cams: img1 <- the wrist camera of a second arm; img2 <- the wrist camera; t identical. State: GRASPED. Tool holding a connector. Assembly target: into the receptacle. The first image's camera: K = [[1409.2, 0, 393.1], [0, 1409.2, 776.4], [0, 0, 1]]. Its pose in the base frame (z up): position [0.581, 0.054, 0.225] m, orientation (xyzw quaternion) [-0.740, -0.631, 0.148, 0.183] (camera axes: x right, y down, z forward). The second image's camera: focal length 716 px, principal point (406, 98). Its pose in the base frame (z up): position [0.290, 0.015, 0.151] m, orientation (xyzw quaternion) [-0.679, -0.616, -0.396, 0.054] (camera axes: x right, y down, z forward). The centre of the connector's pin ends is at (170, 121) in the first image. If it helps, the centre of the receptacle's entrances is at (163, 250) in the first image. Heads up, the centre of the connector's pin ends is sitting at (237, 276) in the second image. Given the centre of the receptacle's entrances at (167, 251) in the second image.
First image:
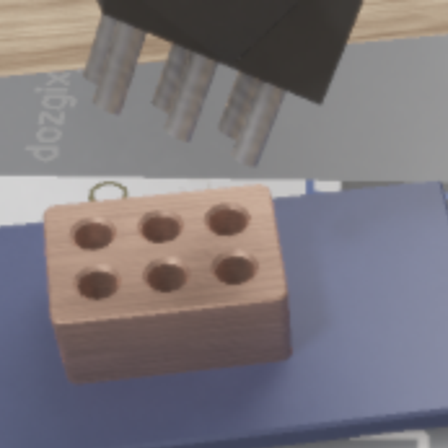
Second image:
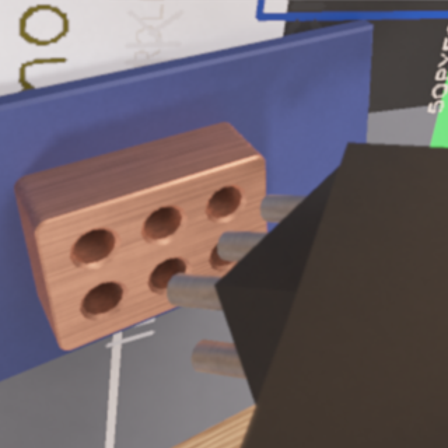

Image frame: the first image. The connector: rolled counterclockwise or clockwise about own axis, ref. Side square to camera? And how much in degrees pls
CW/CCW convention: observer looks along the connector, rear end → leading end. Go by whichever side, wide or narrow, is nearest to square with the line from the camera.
16 degrees counterclockwise
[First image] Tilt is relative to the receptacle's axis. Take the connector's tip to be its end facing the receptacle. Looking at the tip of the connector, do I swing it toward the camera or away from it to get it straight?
Away
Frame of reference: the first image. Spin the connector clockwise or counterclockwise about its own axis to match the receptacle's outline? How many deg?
3 degrees clockwise
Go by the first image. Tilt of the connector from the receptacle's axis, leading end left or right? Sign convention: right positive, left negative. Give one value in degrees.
-29
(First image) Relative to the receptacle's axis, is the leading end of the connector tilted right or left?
Left
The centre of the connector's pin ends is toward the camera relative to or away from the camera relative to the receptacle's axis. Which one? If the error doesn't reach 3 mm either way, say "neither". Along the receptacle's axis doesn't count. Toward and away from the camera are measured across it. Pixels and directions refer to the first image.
Away
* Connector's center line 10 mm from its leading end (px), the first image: (191, 61)
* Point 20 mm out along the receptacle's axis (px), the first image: (147, 154)
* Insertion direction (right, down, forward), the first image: [-0.01, 0.46, 0.89]
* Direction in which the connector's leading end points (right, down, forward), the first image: [-0.43, 0.72, 0.55]
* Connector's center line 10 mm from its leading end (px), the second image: (287, 280)
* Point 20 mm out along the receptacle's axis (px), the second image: (212, 318)
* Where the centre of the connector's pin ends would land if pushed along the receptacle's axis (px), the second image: (188, 212)
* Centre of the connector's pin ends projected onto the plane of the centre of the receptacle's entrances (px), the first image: (185, 219)
